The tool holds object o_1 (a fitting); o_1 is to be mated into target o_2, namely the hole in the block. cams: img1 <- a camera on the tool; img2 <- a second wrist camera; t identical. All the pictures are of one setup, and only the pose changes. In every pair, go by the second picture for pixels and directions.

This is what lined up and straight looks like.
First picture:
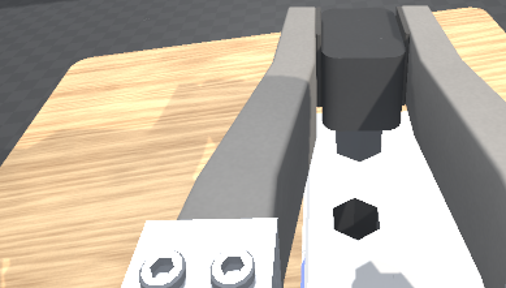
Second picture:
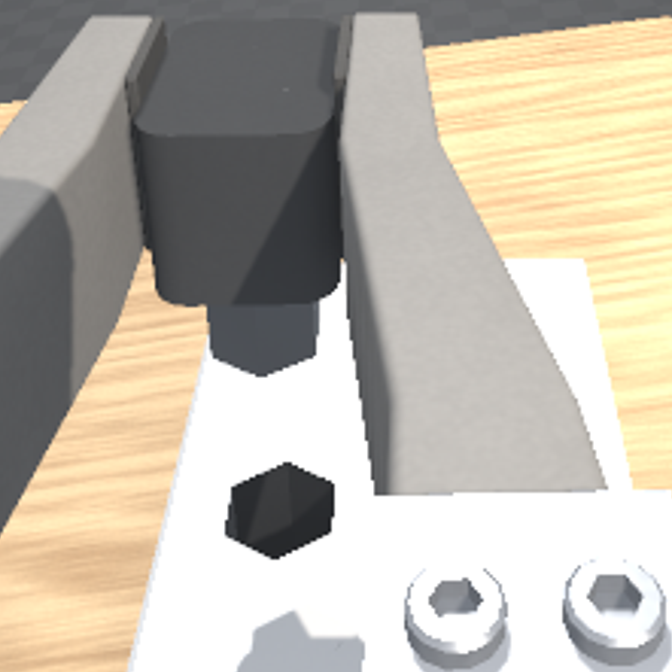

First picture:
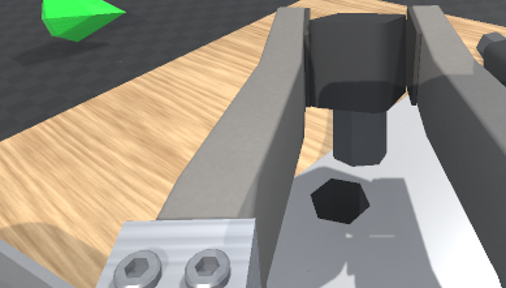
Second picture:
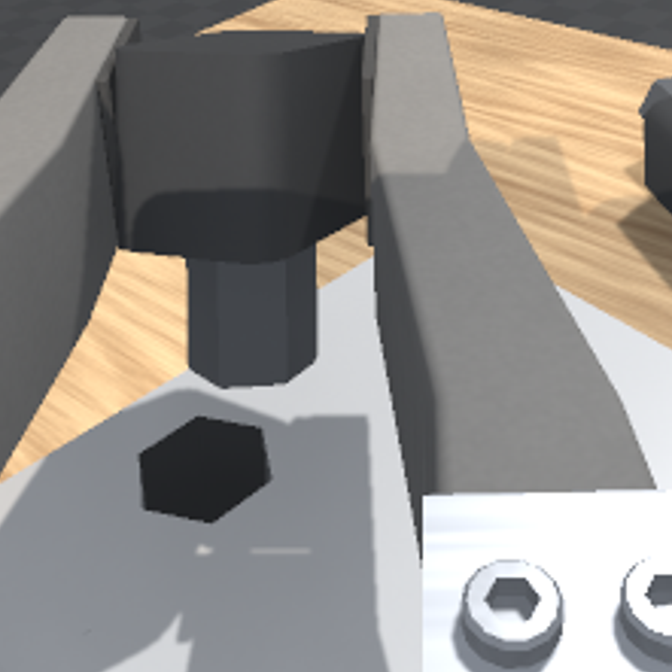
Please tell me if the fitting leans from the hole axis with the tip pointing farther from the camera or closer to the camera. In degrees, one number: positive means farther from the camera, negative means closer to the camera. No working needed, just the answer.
-21

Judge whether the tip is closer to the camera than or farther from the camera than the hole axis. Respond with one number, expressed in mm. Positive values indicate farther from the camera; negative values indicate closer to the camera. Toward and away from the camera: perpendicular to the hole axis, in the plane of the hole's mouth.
+3.3

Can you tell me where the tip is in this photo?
(253, 366)

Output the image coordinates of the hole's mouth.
(204, 466)

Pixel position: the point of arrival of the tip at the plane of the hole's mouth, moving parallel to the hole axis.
(259, 434)

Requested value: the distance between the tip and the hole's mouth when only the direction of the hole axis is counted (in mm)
9.9 mm

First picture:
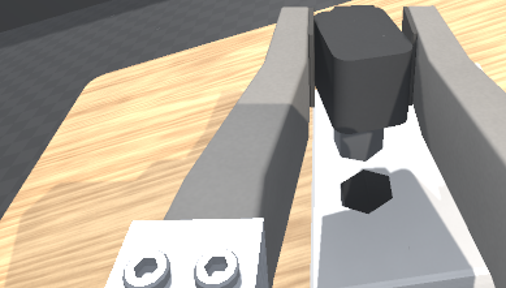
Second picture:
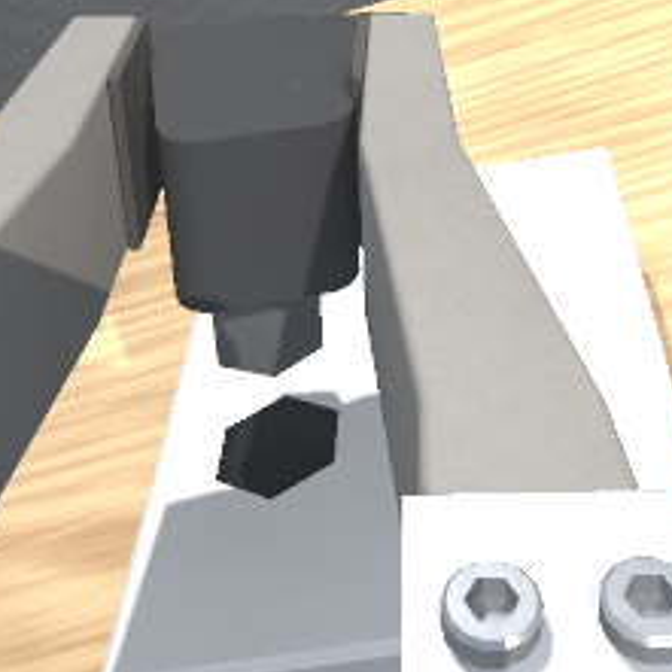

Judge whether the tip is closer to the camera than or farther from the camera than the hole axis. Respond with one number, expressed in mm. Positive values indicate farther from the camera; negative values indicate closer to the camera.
+8.0

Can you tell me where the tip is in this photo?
(267, 338)

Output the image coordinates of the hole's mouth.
(278, 444)

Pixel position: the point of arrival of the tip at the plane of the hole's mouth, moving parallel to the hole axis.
(284, 393)

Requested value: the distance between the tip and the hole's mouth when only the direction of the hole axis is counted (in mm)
8.7 mm
